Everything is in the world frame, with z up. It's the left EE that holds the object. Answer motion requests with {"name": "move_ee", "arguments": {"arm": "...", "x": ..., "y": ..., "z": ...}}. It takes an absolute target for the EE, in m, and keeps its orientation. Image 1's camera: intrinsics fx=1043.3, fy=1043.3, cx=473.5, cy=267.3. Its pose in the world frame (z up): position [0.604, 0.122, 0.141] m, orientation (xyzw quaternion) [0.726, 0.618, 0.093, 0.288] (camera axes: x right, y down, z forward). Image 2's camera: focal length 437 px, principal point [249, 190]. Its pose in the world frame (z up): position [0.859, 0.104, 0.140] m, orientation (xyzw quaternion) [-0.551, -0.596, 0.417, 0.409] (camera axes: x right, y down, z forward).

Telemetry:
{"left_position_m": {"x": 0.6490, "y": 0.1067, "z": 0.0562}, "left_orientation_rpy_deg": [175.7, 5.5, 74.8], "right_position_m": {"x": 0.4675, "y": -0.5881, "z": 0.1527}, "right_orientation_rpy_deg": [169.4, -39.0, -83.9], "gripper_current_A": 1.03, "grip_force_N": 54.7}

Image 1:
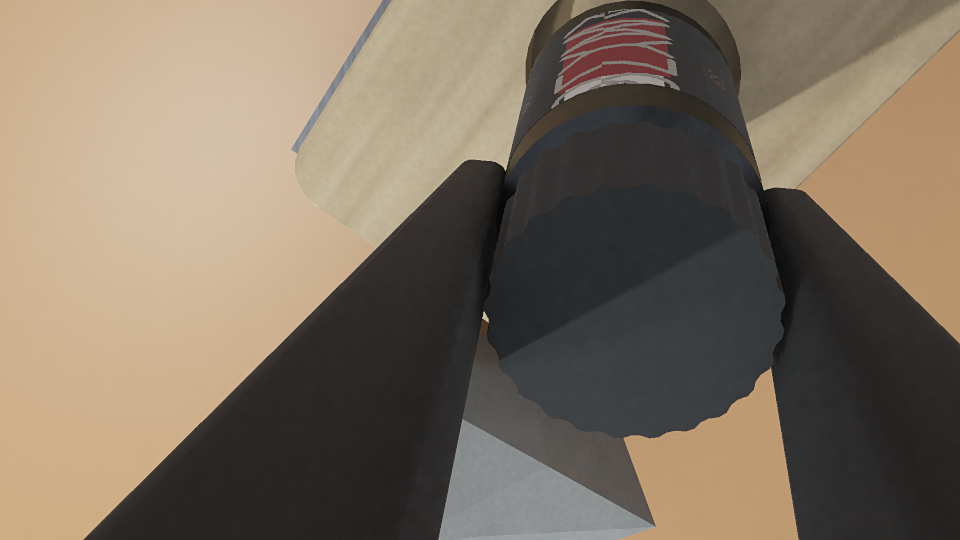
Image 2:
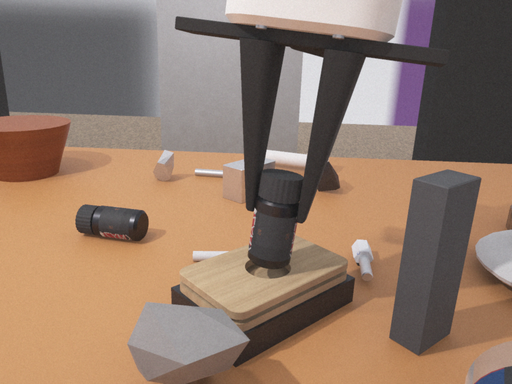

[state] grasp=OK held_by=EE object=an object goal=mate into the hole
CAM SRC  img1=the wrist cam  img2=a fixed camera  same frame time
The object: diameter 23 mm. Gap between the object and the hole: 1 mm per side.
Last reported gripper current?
1.03 A
